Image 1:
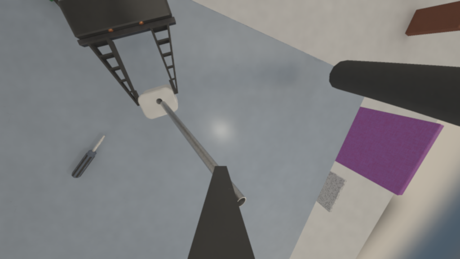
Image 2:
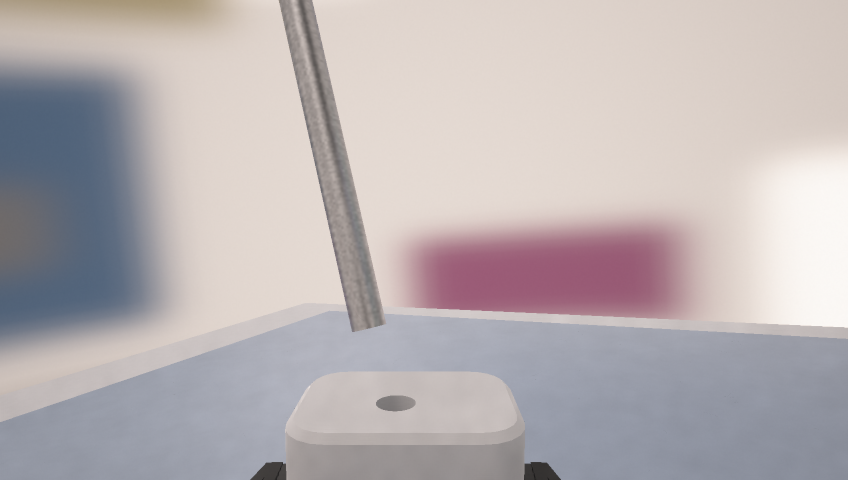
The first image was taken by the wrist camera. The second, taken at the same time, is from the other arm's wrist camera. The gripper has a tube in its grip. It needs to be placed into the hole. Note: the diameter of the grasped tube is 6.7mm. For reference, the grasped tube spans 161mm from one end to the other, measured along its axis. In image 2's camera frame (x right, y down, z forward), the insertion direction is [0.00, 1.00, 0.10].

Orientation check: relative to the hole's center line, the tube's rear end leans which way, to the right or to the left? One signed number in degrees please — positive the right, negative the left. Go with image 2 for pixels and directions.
-12
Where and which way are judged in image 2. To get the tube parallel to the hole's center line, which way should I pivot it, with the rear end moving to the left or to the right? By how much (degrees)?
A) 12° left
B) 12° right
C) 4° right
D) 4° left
B
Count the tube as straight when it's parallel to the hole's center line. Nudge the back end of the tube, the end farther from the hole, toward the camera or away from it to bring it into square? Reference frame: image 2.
Toward the camera
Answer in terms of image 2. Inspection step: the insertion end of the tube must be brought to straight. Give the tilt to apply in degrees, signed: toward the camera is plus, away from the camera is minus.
-13°
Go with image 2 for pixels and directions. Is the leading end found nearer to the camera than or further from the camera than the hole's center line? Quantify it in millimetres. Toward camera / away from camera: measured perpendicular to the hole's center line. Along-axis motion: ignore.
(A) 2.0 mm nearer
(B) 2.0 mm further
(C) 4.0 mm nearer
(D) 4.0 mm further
B
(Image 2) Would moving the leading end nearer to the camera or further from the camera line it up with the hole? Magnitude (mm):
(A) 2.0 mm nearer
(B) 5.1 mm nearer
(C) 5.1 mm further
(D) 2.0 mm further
A
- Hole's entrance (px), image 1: (159, 101)
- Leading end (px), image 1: (163, 103)
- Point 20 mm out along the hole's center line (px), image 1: (158, 104)
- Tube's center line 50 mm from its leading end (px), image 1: (176, 120)
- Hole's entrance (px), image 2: (395, 403)
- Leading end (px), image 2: (369, 328)
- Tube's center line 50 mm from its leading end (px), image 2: (314, 85)
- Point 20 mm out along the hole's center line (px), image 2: (395, 300)
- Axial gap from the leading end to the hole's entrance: 14.3 mm
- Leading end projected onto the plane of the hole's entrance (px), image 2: (369, 399)
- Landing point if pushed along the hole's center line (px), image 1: (163, 101)
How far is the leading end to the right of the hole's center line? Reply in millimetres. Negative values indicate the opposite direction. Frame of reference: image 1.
5.4
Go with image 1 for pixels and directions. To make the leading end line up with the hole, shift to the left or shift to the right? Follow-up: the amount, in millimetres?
Left, 5.4 mm
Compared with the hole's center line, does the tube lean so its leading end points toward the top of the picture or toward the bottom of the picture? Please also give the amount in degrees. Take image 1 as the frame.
Up, 8°
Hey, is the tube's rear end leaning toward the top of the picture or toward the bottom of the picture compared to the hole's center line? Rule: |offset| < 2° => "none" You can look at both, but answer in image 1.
Down
